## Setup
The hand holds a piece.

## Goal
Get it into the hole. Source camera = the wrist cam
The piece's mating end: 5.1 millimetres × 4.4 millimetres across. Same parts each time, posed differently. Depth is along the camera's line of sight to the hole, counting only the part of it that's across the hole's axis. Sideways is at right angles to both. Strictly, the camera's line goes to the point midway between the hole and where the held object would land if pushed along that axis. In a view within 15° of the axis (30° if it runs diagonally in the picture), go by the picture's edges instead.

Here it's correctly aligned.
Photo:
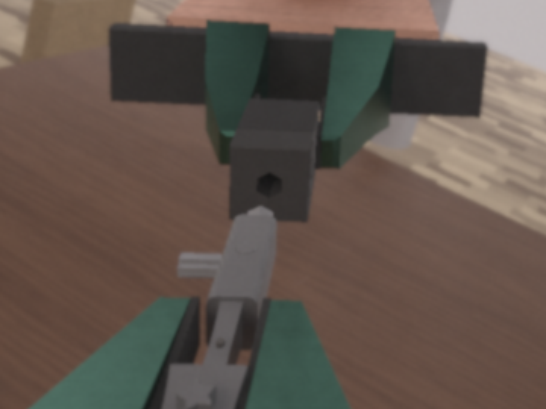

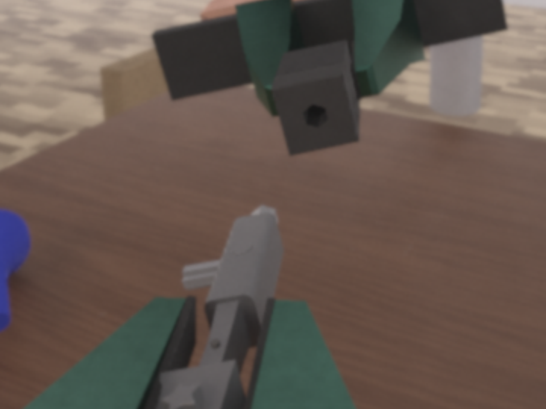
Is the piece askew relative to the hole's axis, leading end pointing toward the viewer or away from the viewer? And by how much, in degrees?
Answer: 0 degrees
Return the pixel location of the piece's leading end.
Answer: (265,216)
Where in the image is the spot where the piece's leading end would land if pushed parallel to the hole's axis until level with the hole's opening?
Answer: (282,148)

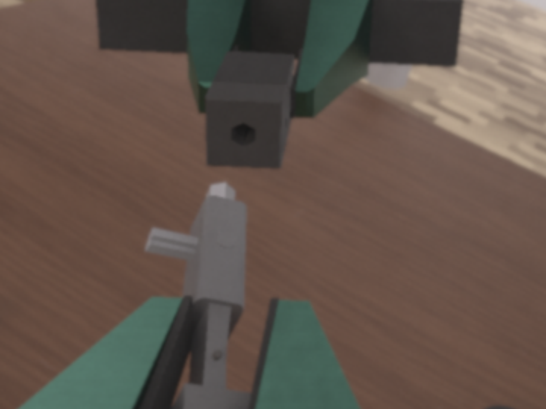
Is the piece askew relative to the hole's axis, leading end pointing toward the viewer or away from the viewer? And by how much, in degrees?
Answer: 3 degrees toward
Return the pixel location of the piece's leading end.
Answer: (220,192)
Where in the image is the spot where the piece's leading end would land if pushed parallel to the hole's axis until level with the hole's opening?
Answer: (242,128)

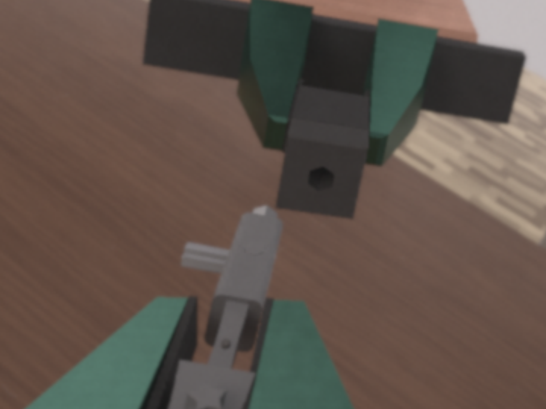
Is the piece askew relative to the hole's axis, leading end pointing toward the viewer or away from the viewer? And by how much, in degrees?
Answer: 2 degrees away
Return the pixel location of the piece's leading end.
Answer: (264,216)
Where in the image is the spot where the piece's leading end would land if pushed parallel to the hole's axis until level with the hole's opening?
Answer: (272,185)

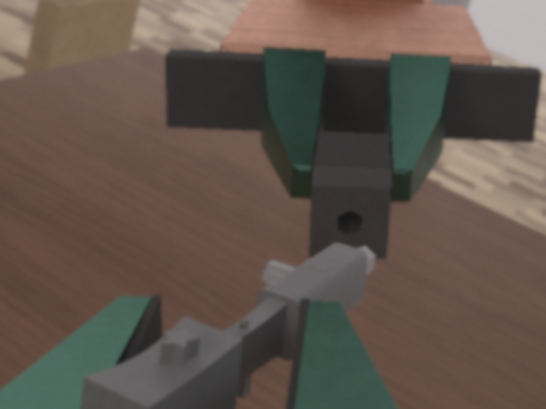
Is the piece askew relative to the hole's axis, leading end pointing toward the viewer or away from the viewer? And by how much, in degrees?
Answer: 13 degrees away
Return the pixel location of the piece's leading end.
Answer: (364,258)
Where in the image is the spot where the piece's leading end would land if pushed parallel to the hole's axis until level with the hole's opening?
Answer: (364,219)

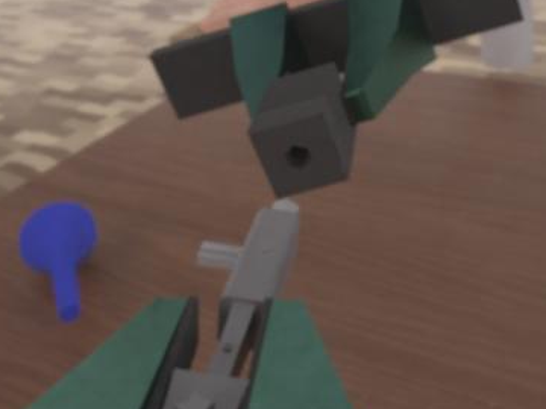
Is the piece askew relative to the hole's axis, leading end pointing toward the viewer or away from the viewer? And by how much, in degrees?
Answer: 0 degrees
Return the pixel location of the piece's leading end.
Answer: (286,209)
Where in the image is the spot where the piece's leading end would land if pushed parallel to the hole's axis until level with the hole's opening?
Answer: (298,166)

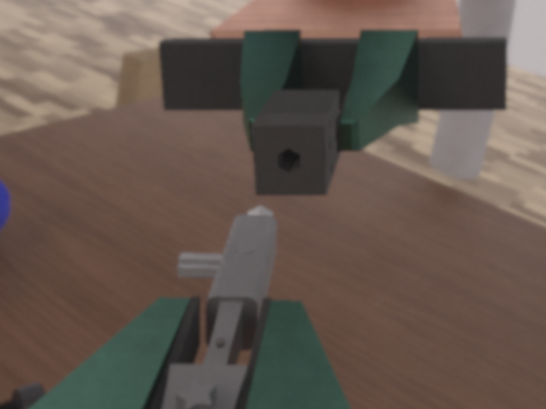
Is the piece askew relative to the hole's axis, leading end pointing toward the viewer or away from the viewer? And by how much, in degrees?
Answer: 1 degree toward
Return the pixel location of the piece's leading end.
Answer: (260,217)
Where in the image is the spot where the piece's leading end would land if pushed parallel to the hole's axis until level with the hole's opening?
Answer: (288,160)

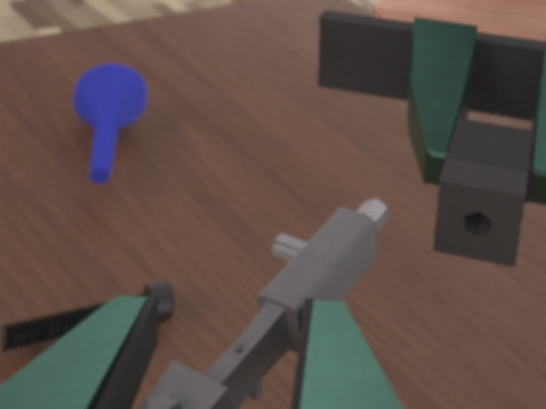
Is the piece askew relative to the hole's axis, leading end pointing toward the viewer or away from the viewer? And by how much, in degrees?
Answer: 9 degrees toward
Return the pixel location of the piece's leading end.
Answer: (377,209)
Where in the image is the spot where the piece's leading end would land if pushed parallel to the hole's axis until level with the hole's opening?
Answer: (388,183)
